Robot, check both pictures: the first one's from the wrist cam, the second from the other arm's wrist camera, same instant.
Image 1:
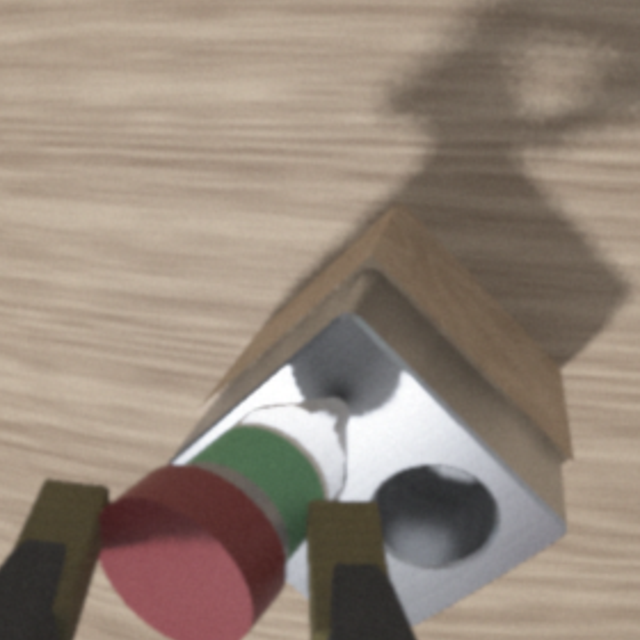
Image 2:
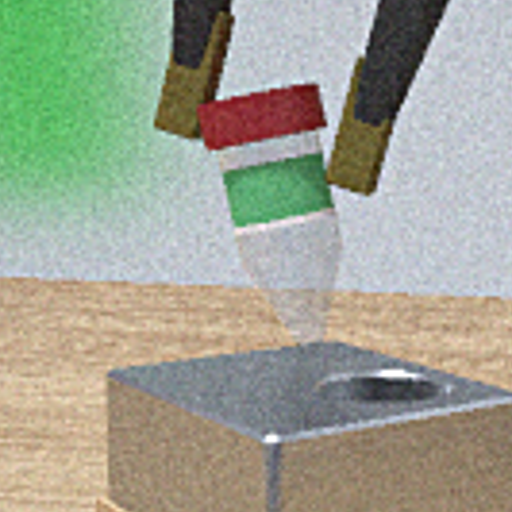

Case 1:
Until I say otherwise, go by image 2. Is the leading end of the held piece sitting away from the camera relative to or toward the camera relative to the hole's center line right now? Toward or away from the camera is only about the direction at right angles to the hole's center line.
Away
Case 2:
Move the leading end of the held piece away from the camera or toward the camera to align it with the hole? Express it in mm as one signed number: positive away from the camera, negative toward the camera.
-29.3
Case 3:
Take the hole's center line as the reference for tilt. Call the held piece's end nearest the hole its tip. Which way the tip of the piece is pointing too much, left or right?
It points too much to the right.
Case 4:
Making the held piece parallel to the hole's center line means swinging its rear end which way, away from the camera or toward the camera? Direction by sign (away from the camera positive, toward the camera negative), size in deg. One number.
-3
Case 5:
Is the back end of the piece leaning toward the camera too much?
No
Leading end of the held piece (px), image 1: [336, 410]
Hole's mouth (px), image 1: [433, 519]
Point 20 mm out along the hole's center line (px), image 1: [422, 581]
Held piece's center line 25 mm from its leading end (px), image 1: [274, 474]
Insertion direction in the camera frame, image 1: [0.26, -0.23, 0.94]
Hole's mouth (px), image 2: [382, 386]
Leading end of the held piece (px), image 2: [312, 344]
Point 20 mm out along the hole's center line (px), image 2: [383, 288]
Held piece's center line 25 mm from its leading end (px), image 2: [287, 233]
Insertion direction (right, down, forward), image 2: [-0.02, 0.98, 0.18]
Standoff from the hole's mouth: 2.8 mm
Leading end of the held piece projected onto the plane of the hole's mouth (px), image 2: [312, 356]
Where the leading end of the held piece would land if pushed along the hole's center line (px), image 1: [339, 403]
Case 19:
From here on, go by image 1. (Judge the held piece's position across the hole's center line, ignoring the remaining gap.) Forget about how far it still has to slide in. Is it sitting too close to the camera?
Yes
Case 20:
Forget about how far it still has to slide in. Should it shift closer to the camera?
No
